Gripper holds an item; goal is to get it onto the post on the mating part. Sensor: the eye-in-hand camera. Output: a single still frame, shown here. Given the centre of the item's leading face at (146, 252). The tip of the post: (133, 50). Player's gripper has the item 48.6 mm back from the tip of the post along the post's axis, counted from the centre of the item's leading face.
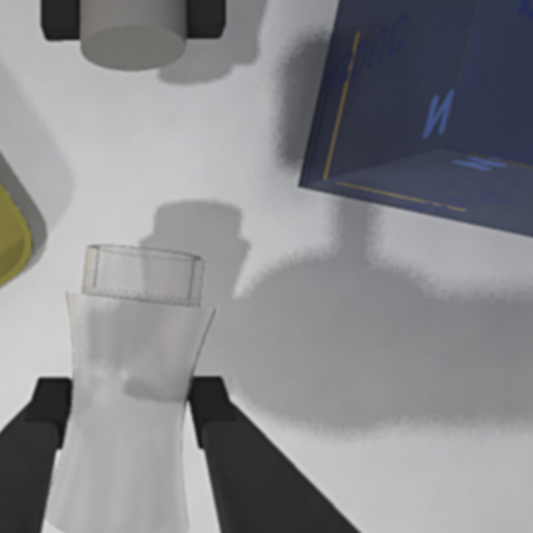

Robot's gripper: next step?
Swing the item's back end 7° right, pivoting on its leading end. Move the item 3.2 mm left and 9.1 mm toward the camera. Then push it straight on.
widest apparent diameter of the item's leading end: 121 px
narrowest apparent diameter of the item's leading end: 9 px
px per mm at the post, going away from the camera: 1.8
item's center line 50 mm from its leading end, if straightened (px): (146, 437)
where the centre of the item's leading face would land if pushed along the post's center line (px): (145, 65)
